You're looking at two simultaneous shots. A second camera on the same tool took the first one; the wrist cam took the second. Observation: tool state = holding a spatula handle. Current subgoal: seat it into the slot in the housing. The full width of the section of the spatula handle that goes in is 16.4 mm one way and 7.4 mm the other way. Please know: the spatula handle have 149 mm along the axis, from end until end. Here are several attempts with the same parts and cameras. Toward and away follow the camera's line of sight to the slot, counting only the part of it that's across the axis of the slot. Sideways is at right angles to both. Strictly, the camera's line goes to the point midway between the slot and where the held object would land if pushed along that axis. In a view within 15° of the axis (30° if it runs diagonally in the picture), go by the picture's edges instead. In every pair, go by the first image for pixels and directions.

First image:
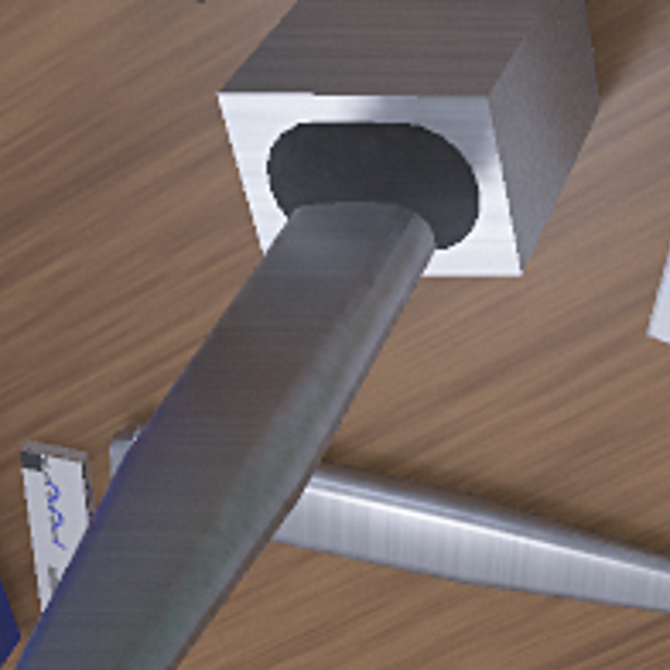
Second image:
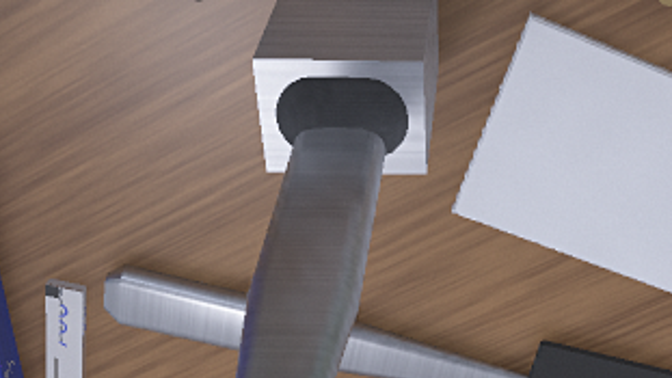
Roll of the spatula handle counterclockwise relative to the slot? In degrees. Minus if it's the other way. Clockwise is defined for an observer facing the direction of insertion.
0.0

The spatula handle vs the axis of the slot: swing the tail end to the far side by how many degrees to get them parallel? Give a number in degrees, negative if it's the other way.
-0.3

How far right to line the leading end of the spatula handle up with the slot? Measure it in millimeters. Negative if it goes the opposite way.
-1.6

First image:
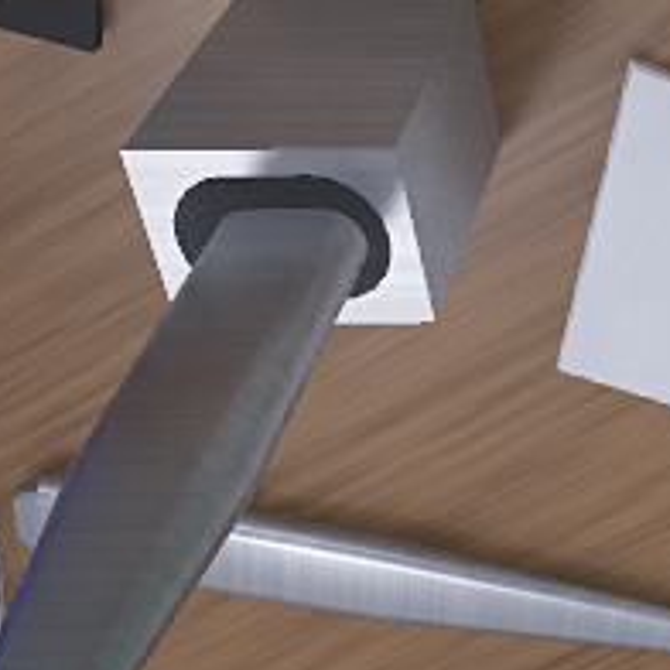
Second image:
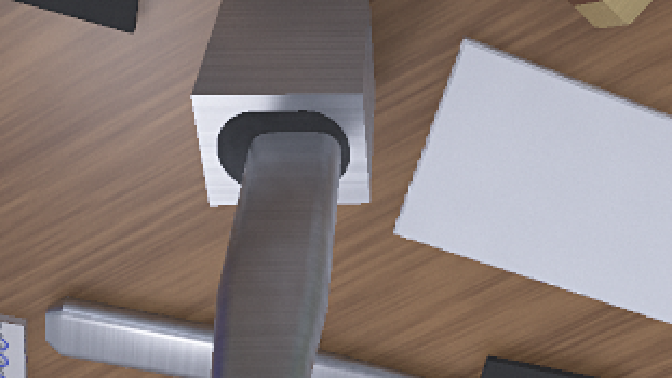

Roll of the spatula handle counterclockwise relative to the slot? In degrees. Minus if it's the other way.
0.0

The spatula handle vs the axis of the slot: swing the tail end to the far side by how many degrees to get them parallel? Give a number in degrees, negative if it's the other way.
0.2

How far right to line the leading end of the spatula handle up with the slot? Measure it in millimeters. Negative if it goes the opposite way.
-1.0

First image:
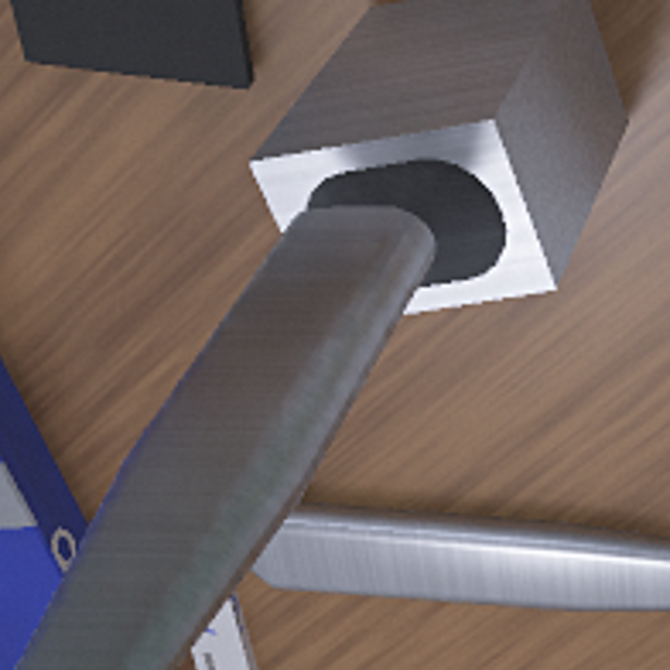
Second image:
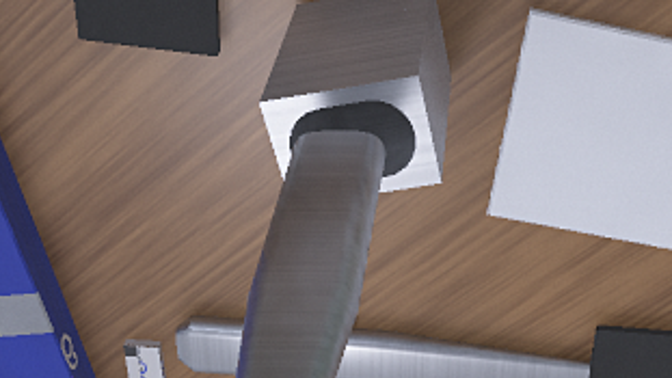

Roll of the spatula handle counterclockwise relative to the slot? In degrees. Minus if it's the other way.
-9.7

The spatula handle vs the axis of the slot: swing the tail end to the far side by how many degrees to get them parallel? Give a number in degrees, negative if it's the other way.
0.0

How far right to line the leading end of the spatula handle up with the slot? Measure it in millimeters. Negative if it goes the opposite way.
3.2

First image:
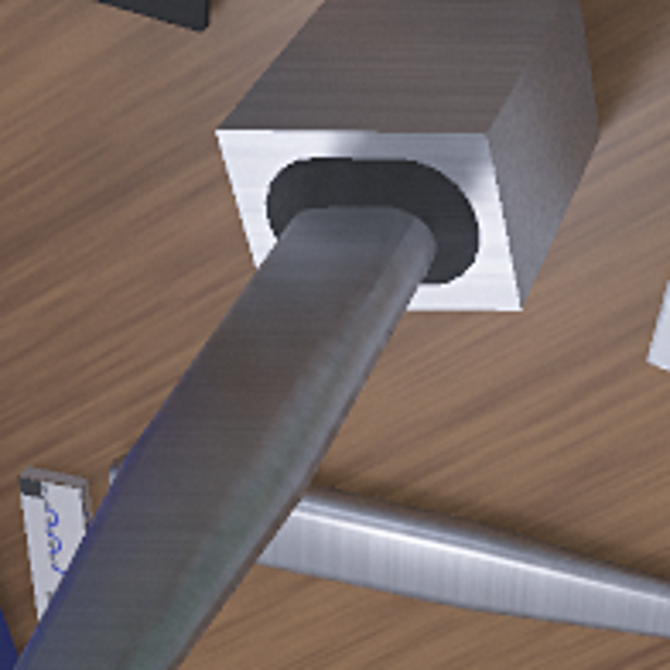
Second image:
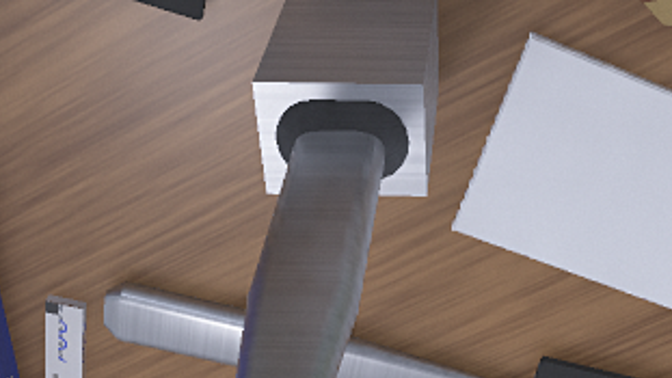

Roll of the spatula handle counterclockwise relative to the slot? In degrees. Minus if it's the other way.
0.0

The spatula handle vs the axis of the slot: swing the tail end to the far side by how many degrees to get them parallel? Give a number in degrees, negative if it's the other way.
0.0

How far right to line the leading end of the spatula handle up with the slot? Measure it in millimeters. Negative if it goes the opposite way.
0.0

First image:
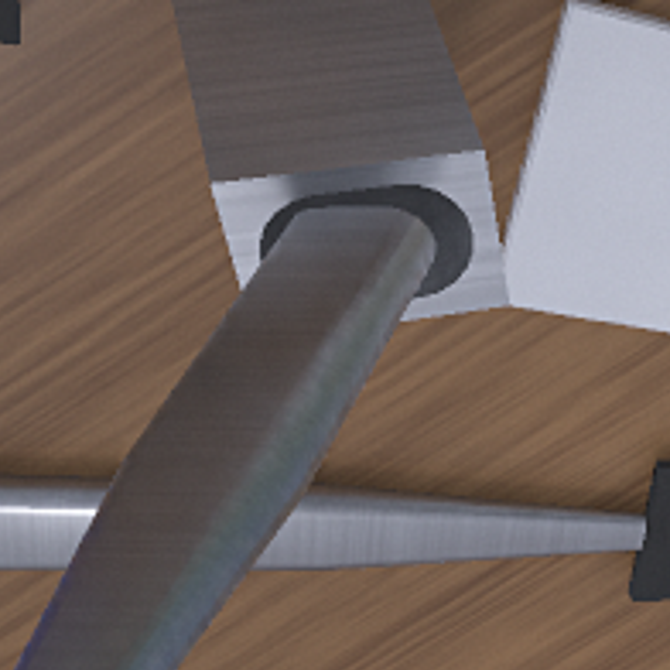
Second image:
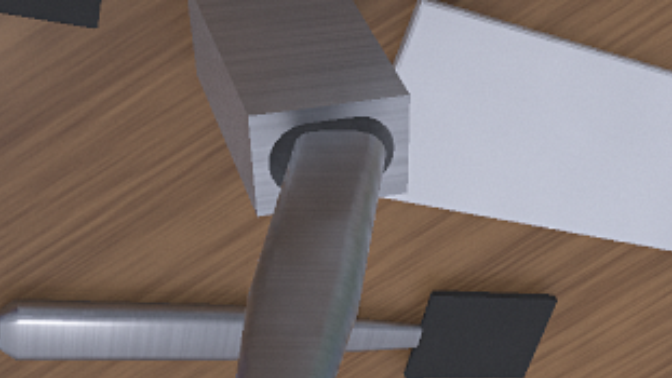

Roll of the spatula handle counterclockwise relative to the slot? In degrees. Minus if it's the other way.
2.5

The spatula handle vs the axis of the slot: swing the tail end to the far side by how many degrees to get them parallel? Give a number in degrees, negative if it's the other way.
9.9

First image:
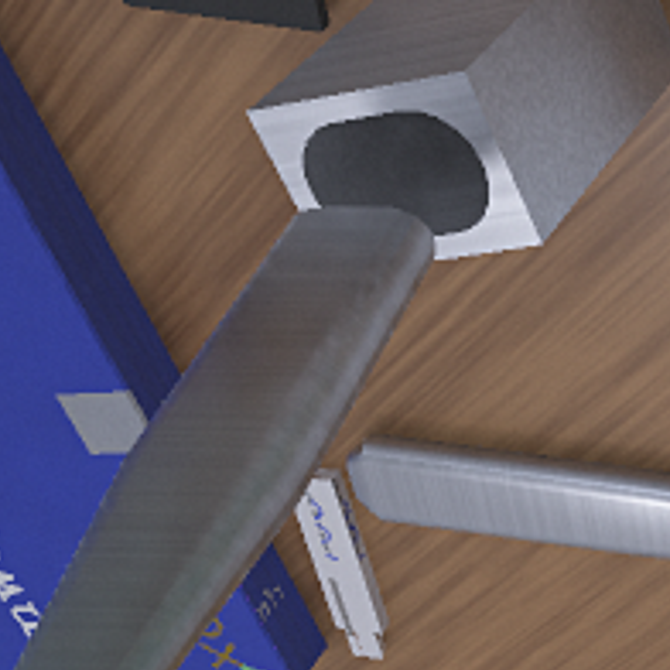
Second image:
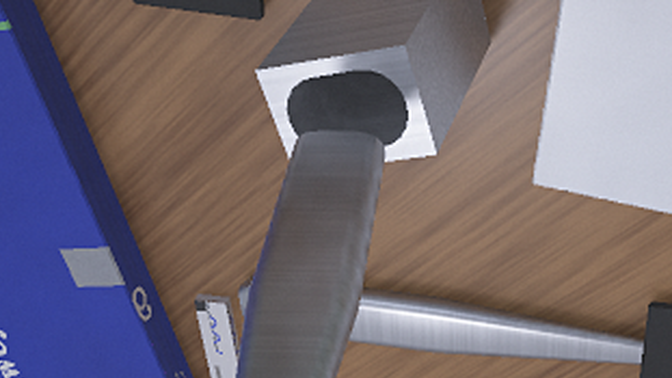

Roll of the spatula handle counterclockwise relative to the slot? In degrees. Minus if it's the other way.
-14.7

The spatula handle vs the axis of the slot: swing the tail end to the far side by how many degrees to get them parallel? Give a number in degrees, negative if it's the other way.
10.1

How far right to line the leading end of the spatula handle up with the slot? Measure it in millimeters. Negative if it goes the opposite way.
-1.6
